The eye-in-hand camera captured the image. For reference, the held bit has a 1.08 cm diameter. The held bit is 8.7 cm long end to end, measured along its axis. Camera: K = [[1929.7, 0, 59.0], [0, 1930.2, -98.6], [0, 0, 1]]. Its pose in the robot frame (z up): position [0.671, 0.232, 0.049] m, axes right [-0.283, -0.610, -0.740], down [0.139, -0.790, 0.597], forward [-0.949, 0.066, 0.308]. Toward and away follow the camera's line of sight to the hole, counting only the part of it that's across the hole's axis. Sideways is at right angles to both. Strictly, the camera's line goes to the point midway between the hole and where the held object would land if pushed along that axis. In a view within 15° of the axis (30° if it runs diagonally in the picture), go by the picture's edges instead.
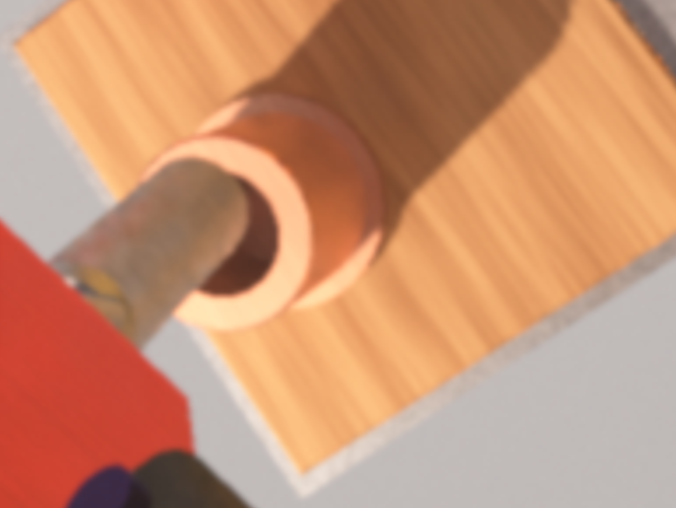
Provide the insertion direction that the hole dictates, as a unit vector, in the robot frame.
[-0.99, -0.17, 0.00]

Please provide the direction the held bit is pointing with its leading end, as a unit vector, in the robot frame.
[-1.00, -0.05, -0.02]

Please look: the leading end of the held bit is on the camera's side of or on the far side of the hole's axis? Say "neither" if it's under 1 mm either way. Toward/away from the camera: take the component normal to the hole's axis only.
camera's side

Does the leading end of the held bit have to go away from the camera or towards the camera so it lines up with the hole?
away

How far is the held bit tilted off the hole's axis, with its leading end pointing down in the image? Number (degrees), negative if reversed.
-6.7

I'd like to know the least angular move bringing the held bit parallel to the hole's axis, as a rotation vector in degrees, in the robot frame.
[0, 1, 7]

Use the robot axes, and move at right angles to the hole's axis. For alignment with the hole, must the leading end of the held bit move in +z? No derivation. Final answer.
yes

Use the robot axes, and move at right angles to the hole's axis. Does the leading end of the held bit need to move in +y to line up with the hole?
no

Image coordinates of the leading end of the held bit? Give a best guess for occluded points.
(197, 206)

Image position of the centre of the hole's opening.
(218, 233)

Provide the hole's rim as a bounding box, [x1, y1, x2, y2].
[157, 169, 280, 298]

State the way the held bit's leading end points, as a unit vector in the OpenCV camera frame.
[0.33, -0.11, 0.94]

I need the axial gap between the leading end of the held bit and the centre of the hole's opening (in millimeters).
12 mm

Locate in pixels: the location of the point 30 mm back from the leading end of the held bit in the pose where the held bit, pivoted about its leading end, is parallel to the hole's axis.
(87, 258)

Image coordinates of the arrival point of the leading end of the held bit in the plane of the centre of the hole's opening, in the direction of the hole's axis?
(232, 189)
